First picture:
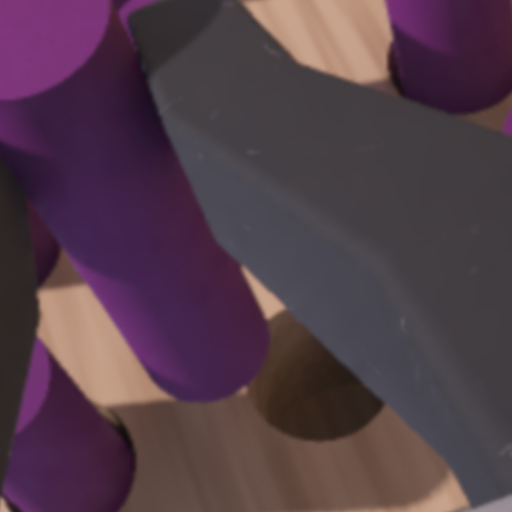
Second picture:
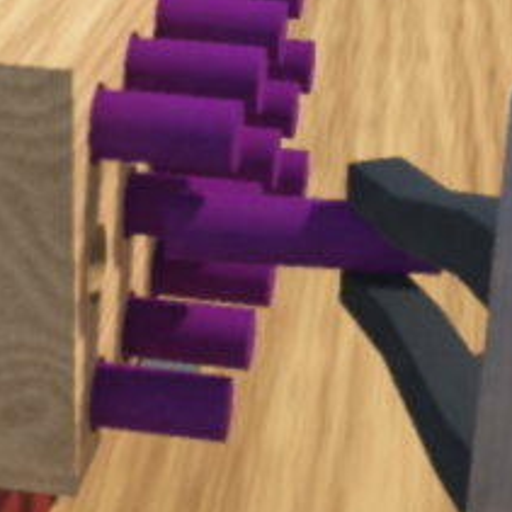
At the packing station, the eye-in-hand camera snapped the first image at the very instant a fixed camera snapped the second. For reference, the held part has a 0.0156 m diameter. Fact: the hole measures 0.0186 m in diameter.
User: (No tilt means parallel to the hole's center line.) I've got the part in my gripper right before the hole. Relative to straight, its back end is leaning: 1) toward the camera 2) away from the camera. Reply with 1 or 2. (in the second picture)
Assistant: 2

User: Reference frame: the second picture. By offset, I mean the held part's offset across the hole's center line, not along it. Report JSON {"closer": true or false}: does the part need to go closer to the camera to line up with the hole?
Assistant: {"closer": false}

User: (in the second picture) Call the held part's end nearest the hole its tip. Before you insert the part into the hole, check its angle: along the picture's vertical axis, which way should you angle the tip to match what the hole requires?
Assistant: Up

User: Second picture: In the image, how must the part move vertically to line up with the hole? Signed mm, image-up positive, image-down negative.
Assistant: -10.5 mm
